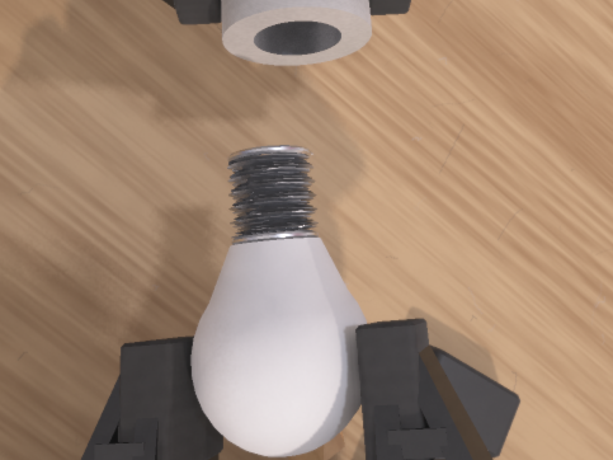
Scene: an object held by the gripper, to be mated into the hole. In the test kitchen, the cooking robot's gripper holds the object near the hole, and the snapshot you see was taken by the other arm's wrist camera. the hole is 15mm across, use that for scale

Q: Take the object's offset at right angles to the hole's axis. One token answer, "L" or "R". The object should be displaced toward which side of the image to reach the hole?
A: R

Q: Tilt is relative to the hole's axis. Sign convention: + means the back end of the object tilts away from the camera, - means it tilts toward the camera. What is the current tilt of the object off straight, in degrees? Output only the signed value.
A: +2

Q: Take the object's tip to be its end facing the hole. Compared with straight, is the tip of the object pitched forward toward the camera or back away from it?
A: The tip is pitched forward toward the camera.
